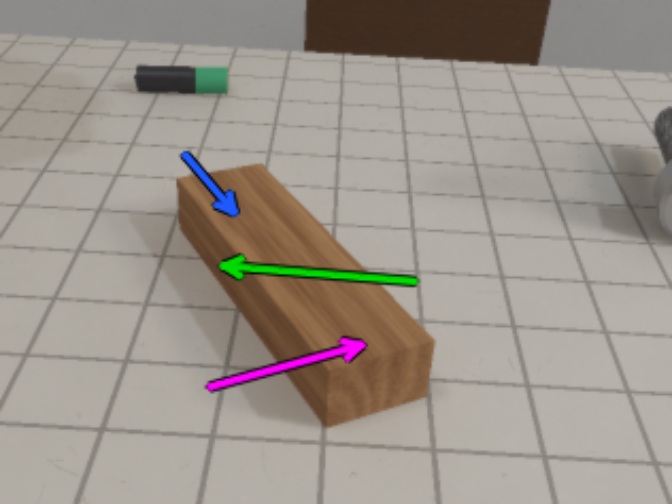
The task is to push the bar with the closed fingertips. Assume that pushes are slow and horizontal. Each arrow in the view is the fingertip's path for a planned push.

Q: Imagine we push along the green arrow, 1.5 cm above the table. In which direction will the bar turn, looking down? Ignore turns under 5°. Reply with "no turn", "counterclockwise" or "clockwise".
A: clockwise
